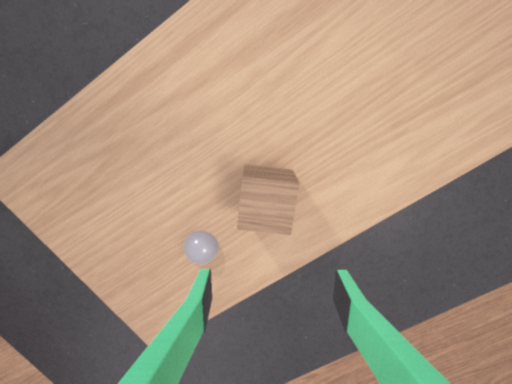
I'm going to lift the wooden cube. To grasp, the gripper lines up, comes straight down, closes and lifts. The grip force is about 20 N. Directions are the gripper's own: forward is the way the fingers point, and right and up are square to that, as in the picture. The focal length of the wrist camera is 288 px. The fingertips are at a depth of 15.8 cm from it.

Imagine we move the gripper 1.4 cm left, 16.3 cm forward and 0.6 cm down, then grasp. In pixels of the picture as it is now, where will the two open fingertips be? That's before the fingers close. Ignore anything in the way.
[220, 196] and [282, 197]

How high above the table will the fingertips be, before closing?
3.5 cm

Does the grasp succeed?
No.

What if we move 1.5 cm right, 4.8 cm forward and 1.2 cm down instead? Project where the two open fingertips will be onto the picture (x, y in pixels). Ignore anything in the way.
[242, 258] and [335, 258]

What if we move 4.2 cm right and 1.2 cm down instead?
[286, 302] and [406, 303]
